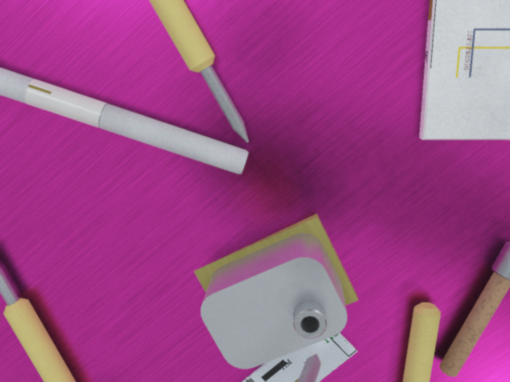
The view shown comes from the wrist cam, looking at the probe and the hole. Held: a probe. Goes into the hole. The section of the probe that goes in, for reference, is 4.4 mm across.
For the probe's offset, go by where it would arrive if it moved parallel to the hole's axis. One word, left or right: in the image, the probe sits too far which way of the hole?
right

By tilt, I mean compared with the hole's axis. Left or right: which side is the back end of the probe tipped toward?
Left

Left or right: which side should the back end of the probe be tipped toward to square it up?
Right

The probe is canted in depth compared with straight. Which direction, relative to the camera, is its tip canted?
Away from the camera

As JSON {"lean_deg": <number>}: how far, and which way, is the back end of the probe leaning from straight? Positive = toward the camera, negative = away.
{"lean_deg": 11}

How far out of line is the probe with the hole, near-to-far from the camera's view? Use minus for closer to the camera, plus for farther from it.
+1.2 mm
